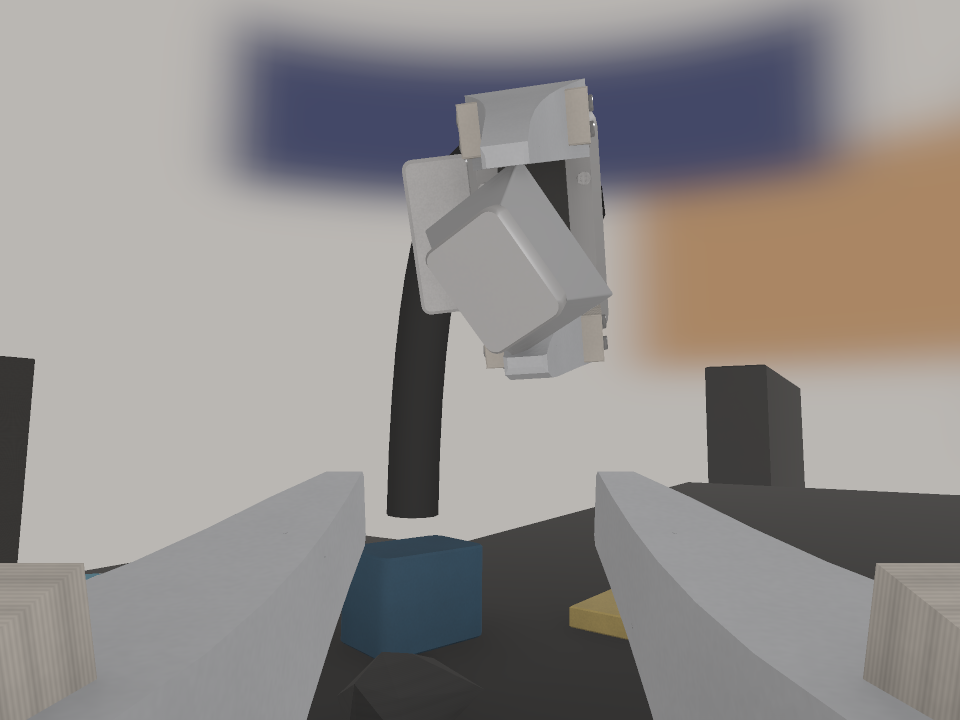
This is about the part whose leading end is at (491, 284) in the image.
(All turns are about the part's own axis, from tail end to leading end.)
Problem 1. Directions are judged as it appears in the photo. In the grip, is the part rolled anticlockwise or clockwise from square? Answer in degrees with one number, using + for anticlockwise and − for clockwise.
+30
